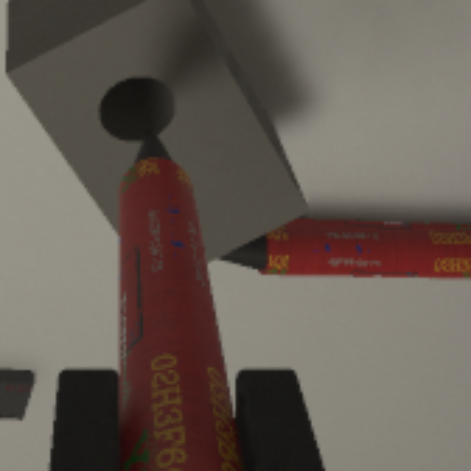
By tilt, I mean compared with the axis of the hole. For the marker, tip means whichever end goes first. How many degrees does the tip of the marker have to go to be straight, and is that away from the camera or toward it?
18°, toward the camera
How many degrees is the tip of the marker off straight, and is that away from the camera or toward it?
18°, away from the camera
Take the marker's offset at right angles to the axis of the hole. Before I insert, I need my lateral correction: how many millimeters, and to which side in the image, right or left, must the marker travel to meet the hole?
2 mm, left
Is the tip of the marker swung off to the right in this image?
Yes.
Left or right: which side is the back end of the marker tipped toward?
Left
